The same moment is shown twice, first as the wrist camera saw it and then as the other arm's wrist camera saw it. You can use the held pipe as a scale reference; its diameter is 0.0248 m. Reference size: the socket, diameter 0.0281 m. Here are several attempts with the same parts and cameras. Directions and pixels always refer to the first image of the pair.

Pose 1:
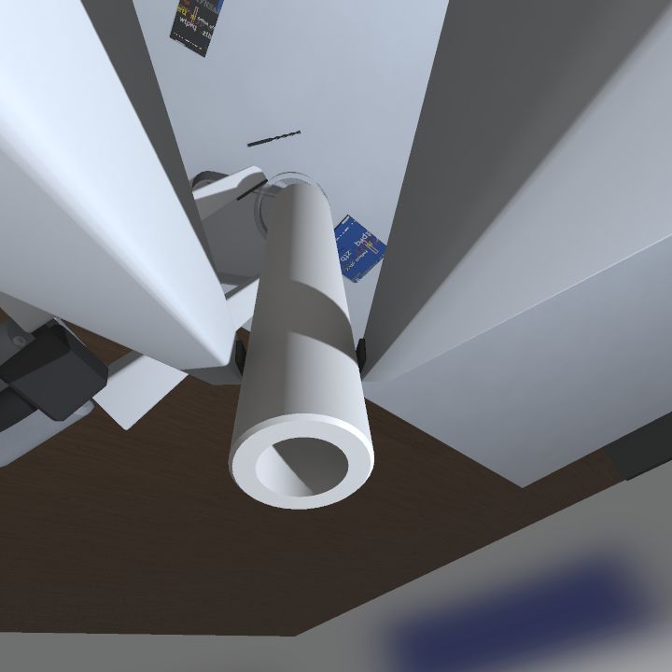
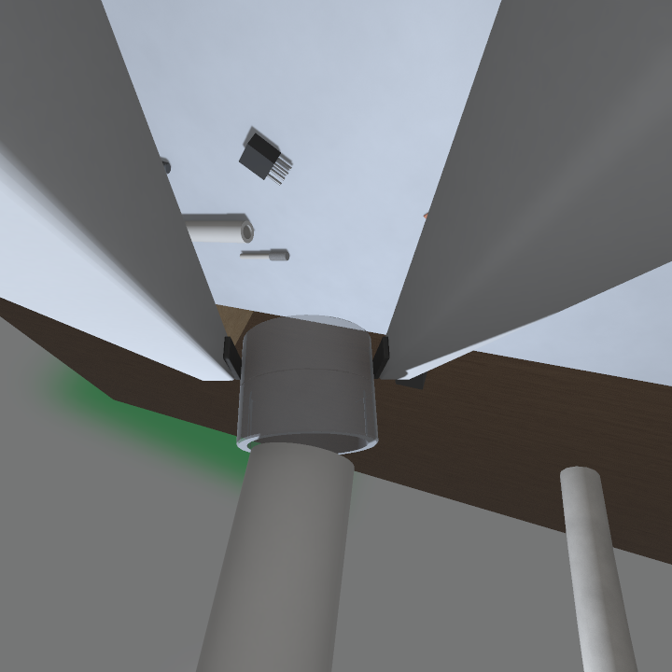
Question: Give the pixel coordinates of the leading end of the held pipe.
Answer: (300, 213)
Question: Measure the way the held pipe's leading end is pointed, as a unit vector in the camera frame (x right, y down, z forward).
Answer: [-0.07, -0.57, 0.82]

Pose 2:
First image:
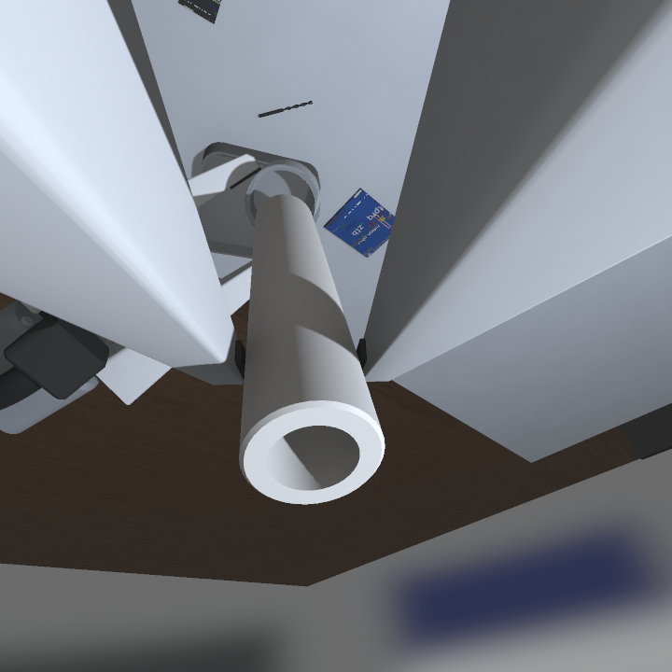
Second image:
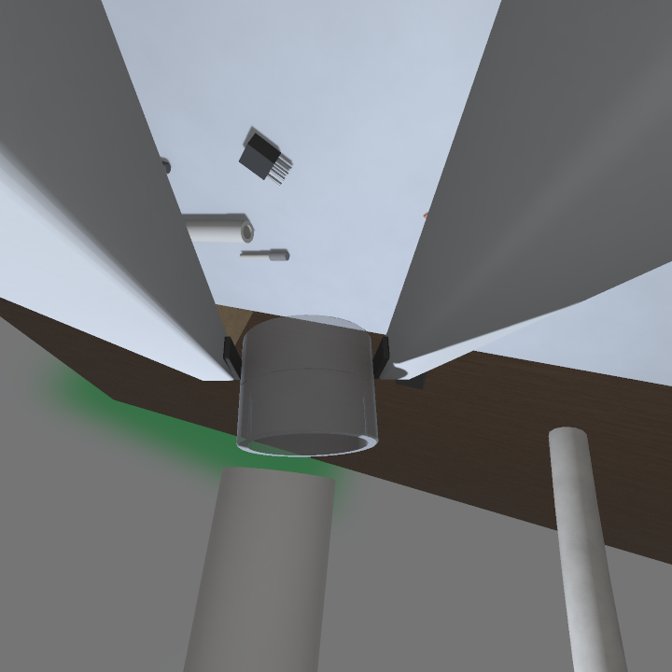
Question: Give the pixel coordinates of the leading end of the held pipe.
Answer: (284, 224)
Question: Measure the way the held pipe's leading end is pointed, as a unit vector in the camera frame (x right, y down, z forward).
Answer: [-0.14, -0.53, 0.84]

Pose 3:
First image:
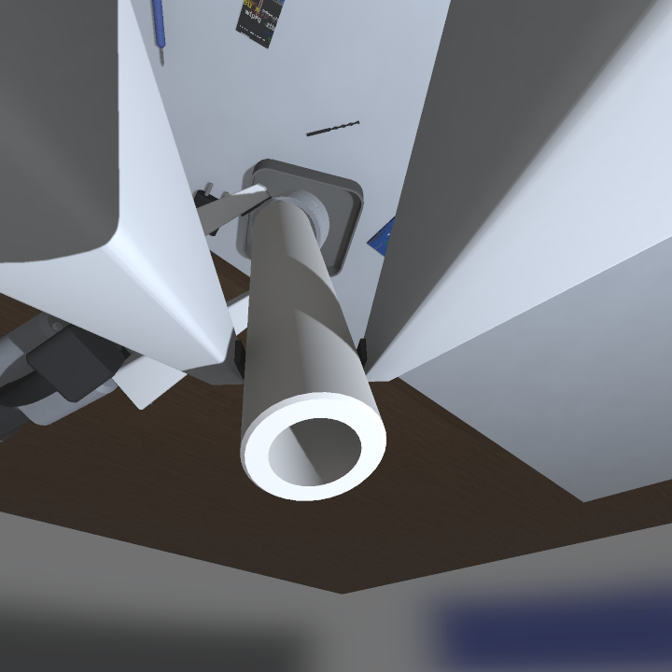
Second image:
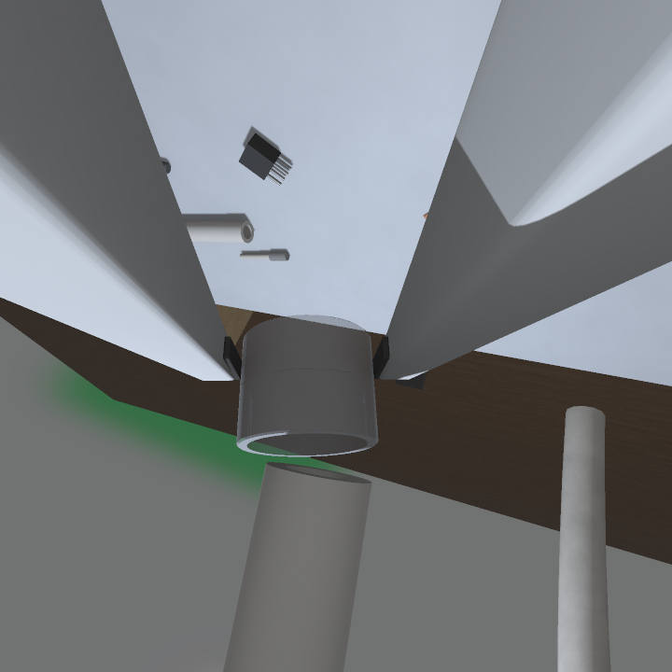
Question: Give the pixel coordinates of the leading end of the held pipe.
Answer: (282, 231)
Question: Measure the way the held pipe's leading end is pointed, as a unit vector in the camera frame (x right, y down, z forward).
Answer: [-0.15, -0.50, 0.85]

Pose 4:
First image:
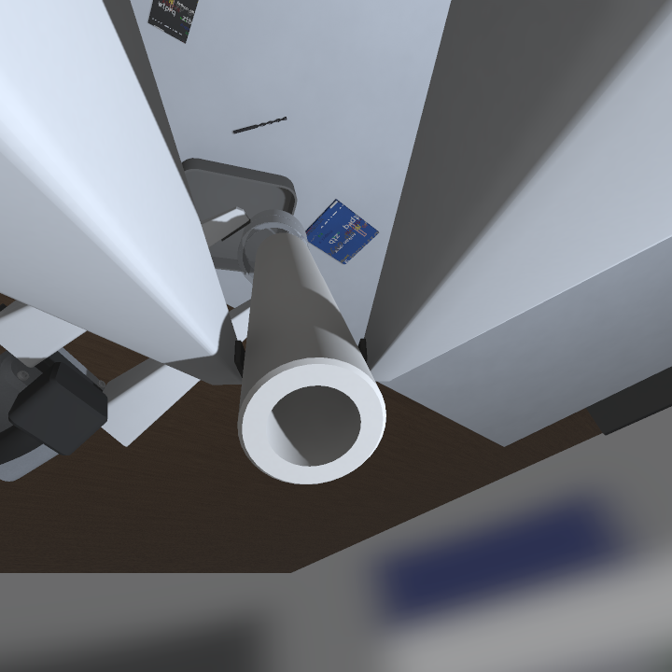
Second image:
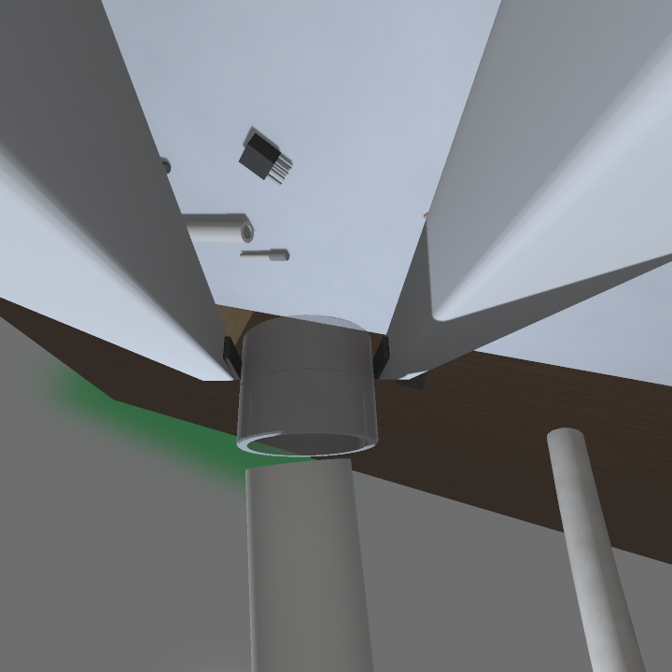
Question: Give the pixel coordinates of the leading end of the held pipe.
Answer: (283, 261)
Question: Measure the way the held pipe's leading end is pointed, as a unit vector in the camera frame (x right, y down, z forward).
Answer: [-0.15, -0.38, 0.91]

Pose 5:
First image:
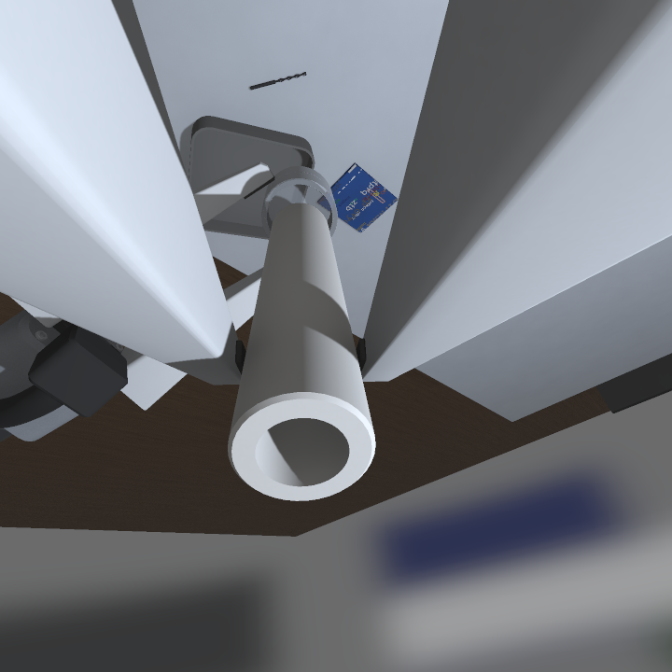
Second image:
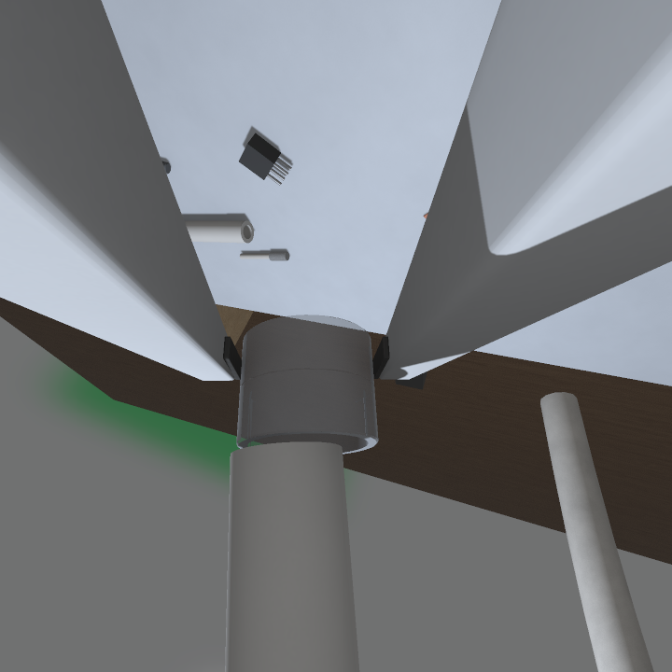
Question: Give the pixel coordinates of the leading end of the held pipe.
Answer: (300, 232)
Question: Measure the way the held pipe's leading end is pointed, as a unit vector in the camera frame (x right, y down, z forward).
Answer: [-0.08, -0.50, 0.86]
